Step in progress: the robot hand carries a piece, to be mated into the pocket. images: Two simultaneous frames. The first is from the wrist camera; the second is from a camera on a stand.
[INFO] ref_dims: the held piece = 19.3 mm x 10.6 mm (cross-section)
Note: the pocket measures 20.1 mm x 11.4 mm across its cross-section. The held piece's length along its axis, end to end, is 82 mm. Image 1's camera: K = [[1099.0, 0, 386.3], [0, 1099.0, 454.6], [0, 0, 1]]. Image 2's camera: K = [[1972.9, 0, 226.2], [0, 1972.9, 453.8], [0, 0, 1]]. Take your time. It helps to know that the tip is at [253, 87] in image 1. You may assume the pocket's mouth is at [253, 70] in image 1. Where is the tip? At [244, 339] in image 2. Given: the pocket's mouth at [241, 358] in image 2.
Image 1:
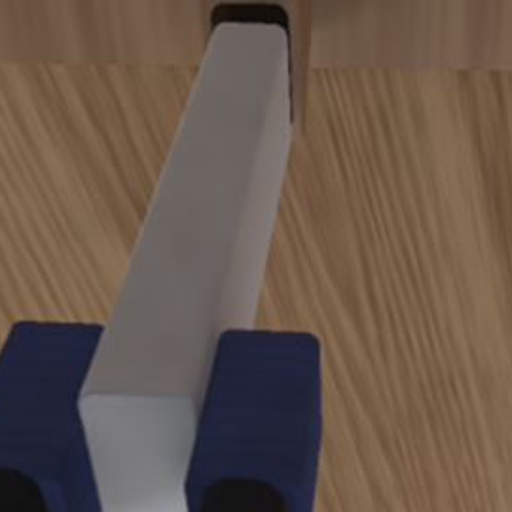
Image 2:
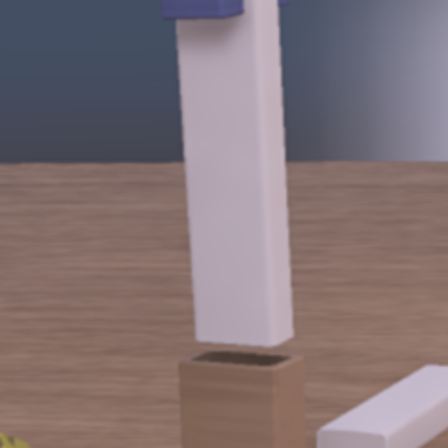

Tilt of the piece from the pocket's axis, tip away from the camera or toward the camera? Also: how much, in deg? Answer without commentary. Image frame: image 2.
away, 3°
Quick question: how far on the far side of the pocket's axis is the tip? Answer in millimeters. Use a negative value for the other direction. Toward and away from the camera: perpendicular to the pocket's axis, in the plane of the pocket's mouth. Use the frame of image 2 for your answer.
0.0
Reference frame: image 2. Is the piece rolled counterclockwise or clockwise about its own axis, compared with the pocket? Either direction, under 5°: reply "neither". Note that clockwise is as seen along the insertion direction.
neither
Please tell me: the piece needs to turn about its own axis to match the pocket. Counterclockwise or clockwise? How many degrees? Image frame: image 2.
0°
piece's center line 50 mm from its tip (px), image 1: [200, 279]
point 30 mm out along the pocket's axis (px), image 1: [237, 169]
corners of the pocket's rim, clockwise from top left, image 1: [209, 2], [288, 3], [293, 133], [220, 132]
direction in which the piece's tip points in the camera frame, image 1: [0.03, -0.69, 0.73]
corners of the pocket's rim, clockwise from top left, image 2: [186, 360], [212, 350], [295, 356], [271, 366]
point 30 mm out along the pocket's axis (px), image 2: [236, 217]
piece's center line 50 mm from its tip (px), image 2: [231, 101]
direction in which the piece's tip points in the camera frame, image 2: [0.06, 0.95, 0.29]
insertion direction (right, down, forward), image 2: [0.03, 0.97, 0.25]
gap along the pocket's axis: 4.2 mm
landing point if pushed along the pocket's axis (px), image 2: [245, 358]
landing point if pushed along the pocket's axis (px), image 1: [255, 75]
